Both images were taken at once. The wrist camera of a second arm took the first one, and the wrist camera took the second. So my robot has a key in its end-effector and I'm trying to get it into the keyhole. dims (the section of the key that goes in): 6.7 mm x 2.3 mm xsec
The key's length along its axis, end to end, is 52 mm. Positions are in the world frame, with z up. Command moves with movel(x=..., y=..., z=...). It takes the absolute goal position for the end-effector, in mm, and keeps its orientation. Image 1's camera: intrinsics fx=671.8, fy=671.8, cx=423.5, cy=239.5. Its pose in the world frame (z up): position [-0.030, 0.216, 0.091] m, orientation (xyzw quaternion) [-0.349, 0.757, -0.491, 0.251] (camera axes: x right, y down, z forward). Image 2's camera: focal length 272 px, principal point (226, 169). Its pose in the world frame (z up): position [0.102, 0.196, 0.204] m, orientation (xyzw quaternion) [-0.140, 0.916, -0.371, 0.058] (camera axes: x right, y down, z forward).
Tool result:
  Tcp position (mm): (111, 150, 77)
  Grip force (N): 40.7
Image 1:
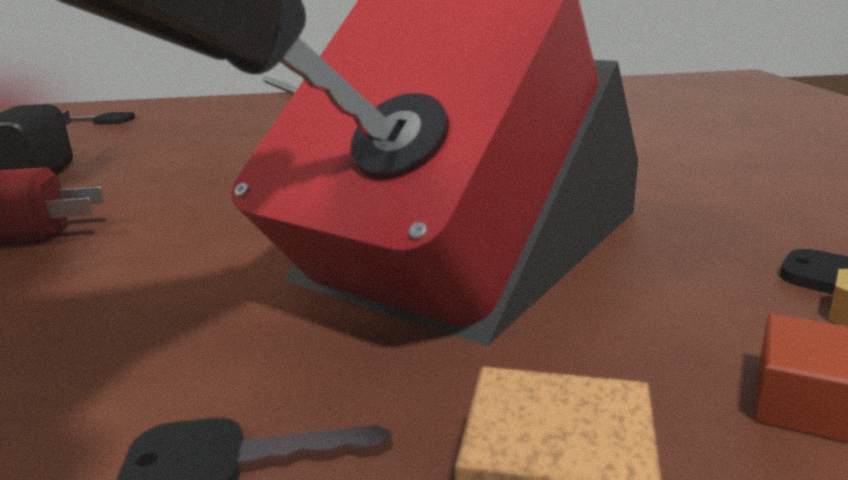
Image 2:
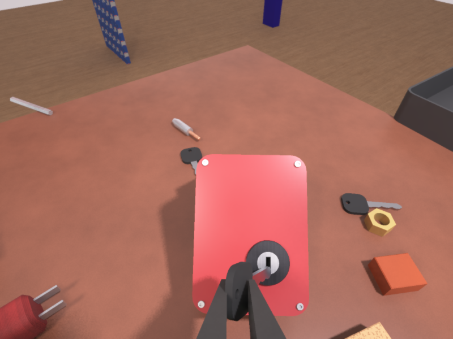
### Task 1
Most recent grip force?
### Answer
40.7 N

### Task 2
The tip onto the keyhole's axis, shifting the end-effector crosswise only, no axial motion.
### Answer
movel(x=112, y=147, z=80)

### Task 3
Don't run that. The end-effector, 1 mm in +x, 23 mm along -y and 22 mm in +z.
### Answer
movel(x=112, y=127, z=99)
